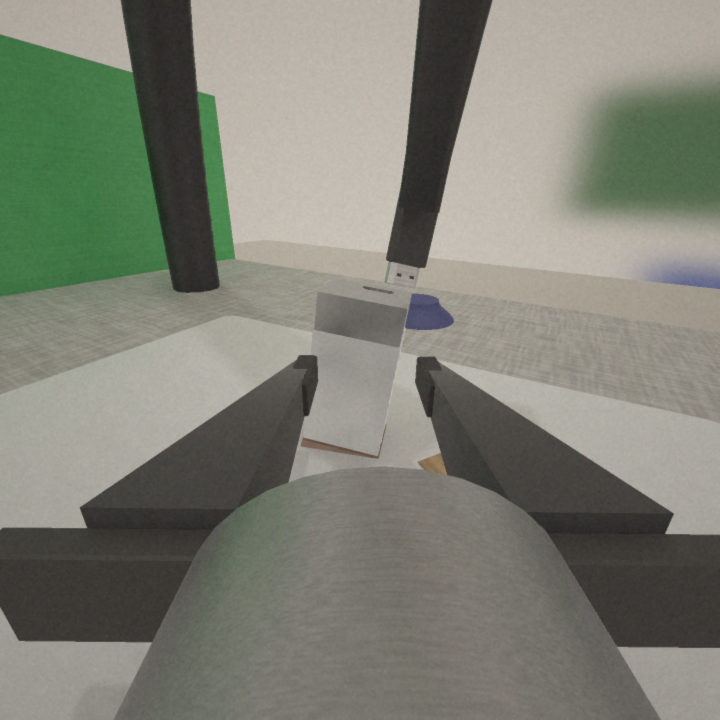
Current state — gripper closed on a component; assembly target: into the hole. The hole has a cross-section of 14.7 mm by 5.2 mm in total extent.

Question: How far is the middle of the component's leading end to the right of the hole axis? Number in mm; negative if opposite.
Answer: 9.7
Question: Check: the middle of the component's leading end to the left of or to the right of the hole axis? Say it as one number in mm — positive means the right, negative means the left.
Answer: 9.7
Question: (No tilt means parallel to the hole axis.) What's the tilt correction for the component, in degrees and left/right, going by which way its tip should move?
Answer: 2° right
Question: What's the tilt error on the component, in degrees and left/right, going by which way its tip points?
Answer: 2° left
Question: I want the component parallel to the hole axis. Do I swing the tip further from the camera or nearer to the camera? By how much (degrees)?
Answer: Further, 13 deg
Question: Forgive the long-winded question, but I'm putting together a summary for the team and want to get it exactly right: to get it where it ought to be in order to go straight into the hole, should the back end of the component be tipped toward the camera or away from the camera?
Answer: Toward
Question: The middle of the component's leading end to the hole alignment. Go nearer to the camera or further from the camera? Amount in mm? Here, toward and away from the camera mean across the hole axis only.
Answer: Further, 10.7 mm
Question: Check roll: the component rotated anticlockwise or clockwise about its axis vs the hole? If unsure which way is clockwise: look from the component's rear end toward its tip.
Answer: Anticlockwise
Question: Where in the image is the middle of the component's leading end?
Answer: (400, 285)
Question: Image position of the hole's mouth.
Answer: (378, 290)
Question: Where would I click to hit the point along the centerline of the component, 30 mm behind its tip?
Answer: (416, 212)
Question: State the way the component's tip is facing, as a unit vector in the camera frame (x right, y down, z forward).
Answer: [-0.19, 0.95, 0.24]
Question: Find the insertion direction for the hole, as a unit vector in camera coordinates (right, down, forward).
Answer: [-0.14, 0.88, 0.45]
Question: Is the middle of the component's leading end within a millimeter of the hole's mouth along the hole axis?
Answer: No
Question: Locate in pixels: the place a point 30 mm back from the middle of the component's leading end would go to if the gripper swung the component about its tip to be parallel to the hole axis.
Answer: (415, 210)
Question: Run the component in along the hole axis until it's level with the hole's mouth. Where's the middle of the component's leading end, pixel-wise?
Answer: (398, 300)
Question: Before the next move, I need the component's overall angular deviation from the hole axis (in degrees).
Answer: 13 deg
